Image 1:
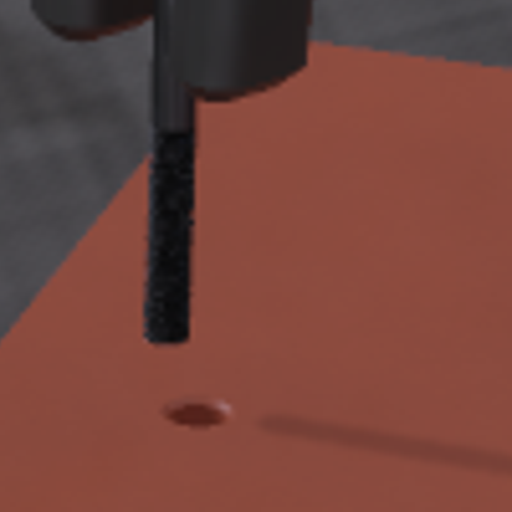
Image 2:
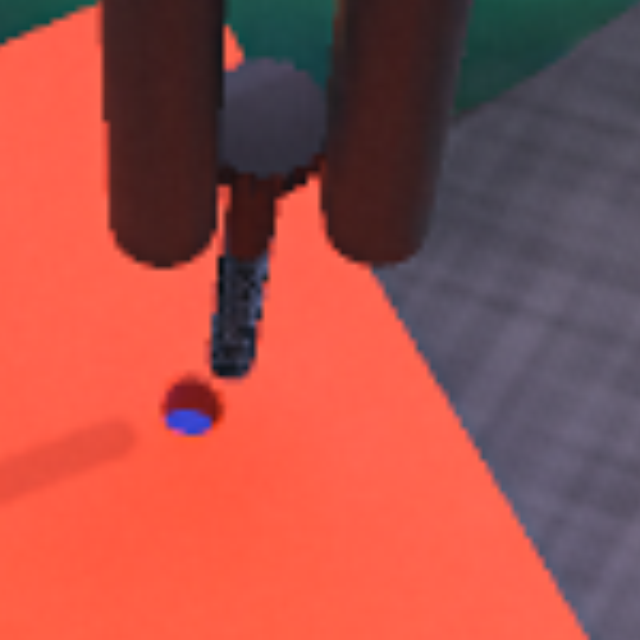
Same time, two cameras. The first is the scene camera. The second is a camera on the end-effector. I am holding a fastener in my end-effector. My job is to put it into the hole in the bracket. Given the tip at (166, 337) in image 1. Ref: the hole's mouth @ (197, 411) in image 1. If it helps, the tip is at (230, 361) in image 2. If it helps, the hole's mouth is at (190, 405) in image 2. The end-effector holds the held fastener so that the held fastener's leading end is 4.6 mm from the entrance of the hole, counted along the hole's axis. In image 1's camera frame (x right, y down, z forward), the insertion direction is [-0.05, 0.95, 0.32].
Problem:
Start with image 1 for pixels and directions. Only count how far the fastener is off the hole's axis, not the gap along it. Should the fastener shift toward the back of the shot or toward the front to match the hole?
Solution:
Toward the front
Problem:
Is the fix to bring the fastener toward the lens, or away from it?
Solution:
Toward the lens, 1 mm.
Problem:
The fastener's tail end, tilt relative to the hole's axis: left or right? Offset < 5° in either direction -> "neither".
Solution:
neither
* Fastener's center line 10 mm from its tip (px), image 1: (171, 189)
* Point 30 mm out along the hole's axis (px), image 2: (220, 141)
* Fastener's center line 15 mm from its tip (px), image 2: (248, 233)
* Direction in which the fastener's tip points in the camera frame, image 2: [-0.05, 0.25, 0.97]
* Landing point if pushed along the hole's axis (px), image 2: (225, 395)
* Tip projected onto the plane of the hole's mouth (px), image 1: (164, 404)
